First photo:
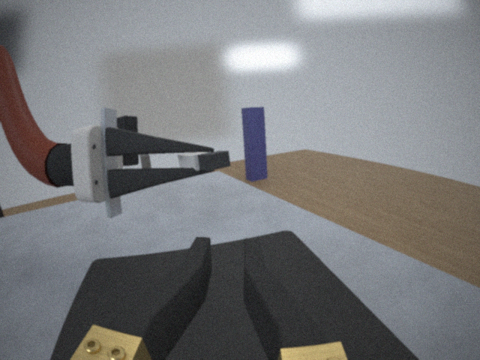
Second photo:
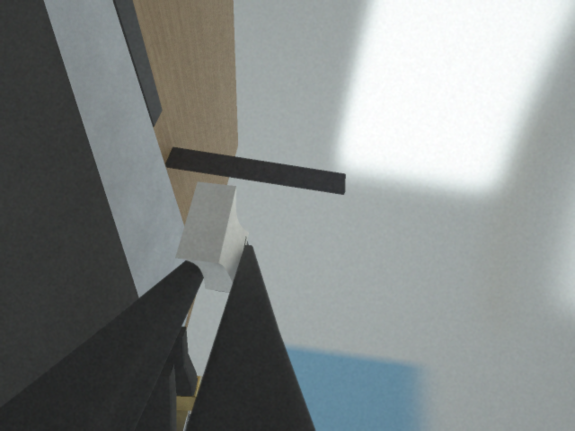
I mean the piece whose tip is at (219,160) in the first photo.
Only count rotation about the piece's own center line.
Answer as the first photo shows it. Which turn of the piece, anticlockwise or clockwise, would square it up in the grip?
clockwise

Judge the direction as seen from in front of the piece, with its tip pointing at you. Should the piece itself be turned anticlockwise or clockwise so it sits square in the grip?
clockwise

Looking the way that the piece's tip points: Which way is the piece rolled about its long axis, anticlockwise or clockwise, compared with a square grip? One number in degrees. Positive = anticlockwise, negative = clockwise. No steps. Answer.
-7
